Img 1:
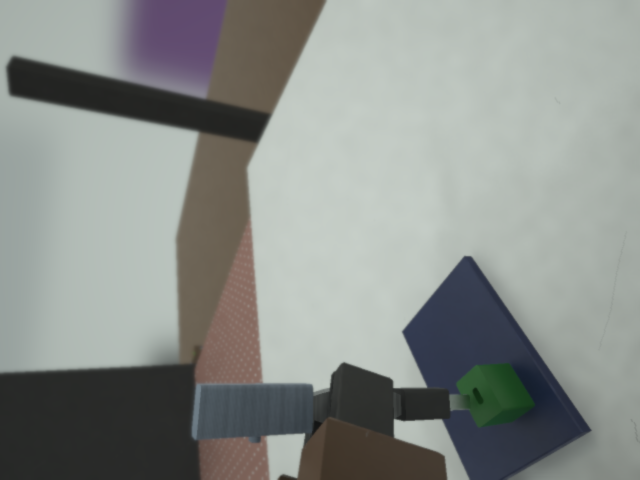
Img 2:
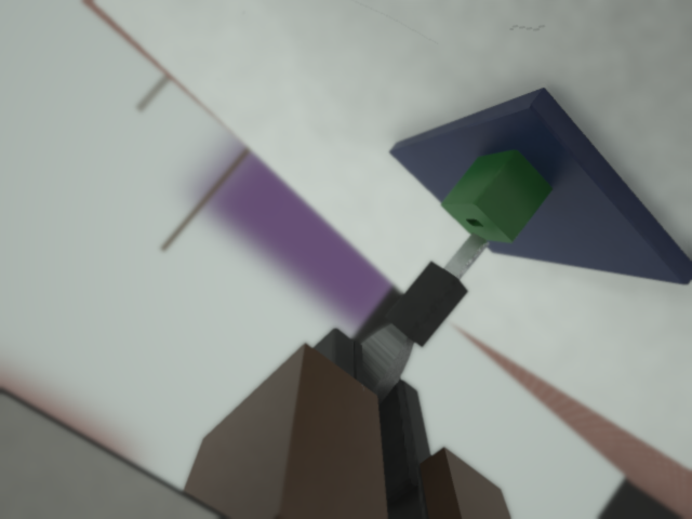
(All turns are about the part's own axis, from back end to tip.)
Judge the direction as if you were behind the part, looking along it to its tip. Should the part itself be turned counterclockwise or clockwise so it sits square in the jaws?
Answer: counterclockwise

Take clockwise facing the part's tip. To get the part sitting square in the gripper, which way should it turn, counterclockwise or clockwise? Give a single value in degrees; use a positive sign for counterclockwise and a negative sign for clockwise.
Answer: -31.4

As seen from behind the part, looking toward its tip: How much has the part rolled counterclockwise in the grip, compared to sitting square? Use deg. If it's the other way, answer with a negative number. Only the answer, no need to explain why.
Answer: -31.4

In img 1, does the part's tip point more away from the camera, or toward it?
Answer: away
